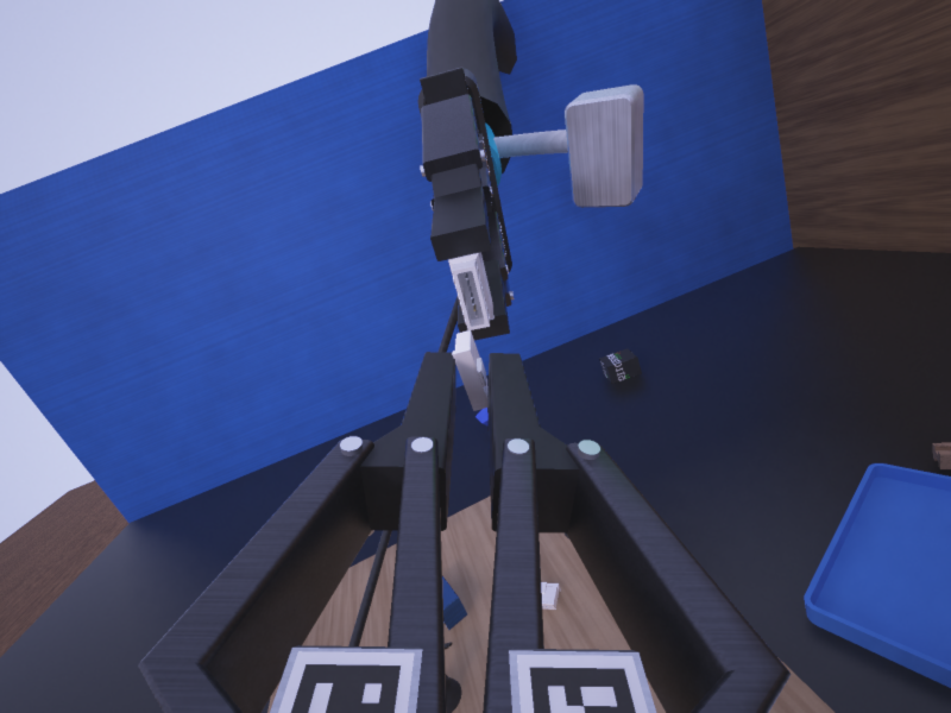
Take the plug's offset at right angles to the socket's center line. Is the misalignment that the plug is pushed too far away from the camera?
Yes
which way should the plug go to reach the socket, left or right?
left
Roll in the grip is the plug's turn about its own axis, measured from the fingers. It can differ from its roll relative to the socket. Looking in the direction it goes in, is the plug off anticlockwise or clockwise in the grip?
anticlockwise
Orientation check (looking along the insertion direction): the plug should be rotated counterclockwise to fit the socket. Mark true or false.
False
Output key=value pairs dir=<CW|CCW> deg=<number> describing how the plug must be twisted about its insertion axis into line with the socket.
dir=CW deg=4
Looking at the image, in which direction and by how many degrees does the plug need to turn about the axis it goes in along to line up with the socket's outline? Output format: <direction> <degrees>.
clockwise 4
